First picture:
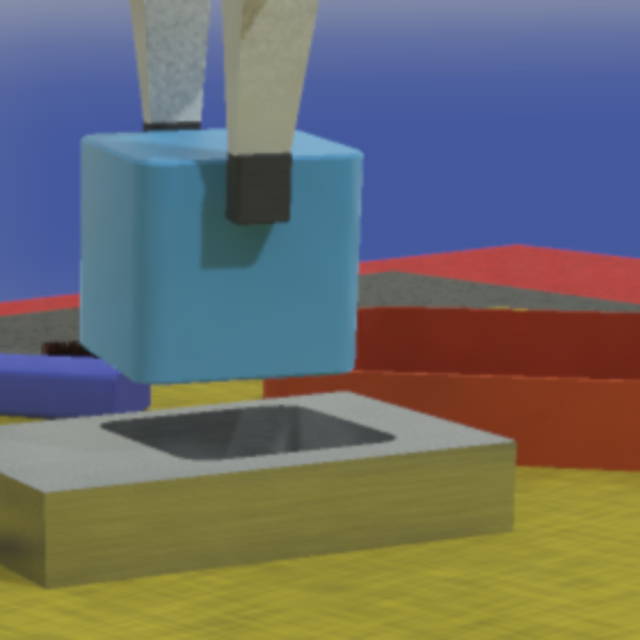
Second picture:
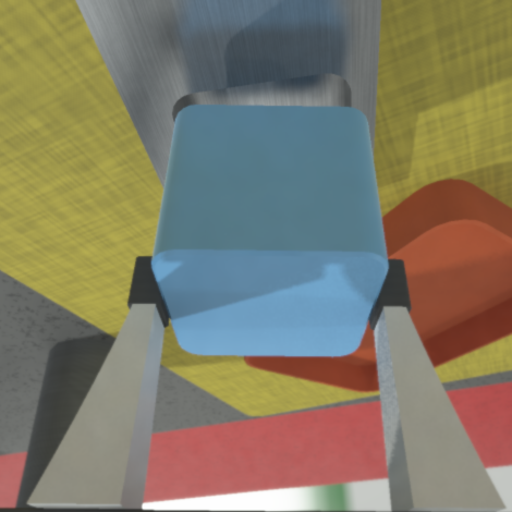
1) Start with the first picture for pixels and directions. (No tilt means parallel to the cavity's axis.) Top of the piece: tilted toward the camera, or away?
Toward
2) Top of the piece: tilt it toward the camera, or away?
Away
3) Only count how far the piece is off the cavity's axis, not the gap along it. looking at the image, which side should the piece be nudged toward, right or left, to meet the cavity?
right
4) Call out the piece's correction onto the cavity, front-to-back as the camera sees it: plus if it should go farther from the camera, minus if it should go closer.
+3.0 mm
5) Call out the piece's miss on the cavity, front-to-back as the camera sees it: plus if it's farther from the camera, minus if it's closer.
-3.0 mm
